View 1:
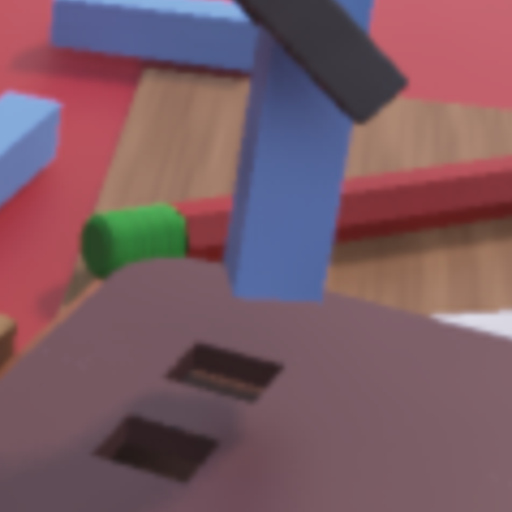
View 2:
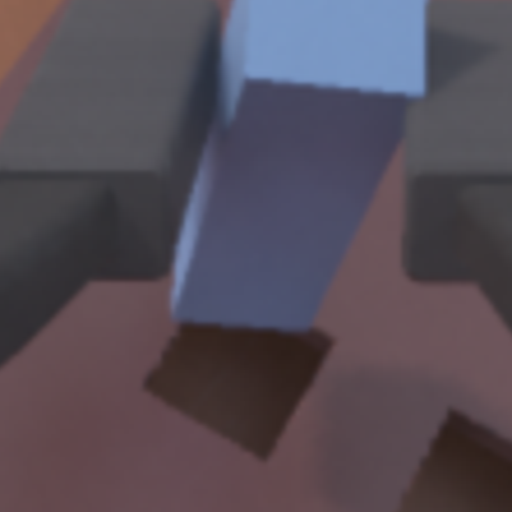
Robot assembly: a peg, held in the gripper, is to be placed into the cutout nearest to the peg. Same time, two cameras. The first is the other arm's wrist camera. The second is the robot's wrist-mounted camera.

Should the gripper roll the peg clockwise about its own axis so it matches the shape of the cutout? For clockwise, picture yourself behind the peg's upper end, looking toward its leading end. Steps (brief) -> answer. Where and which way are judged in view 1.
Across its leading end, its midline runs from (228, 278) to (315, 283)
Matched to the cutout, that would run from (230, 270) to (313, 291)
So it's rolled about 27° anticlockwise
=> yes
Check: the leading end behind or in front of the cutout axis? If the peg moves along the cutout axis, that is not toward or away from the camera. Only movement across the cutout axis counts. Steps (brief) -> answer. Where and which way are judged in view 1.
View 1: leading end at (271, 281), cutout at (223, 371)
View 2: leading end at (244, 260), cutout at (240, 363)
Let g be the gap along the axis, d the offset away from view 1's camera, and s the offset to the right in view 1
s ≈ 3.9 mm
In view 1 it looks 11.6 mm out along the axis: 0.89 g + 0.46 d = 11.6
In view 2 it looks -2.7 mm across the axis (right is positive): -0.99 d - 0.13 s = -2.7
Solving: g = 11.9 mm, d = 2.2 mm
=> behind
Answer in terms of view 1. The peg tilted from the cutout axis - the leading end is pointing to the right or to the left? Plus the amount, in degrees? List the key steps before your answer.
Leading end at (271, 281)
20 mm back along its center line: (296, 126)
If it were straight, that would be at (296, 126)
The difference has a component of 0.0 px to the right
At about 8.97 px/mm, that's 0.0 / 8.97 = 0.0 mm
Its upper end leans asin(0.0 / 20) = 0° that way
=> 0 degrees
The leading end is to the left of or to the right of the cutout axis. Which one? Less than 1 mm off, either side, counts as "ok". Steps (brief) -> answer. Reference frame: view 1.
Leading end at (271, 281), cutout at (223, 371)
Gap along the axis ≈ 11.9 mm
Pushed straight in, it lands at (257, 367)
Its miss has a component of 32.9 px to the right
Scale that way ≈ 8.44 px/mm
Offset = 32.9 / 8.44 = 3.9 mm
=> right
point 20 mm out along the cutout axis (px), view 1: (246, 222)
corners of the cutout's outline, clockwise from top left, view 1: (196, 341), (284, 365), (253, 402), (162, 377)
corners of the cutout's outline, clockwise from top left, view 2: (215, 269), (336, 340), (266, 461), (141, 388)
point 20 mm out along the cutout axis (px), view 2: (276, 279)
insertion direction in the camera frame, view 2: [-0.22, 0.49, 0.84]
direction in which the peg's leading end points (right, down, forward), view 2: [-0.22, 0.49, 0.84]
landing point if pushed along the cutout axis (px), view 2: (225, 310)
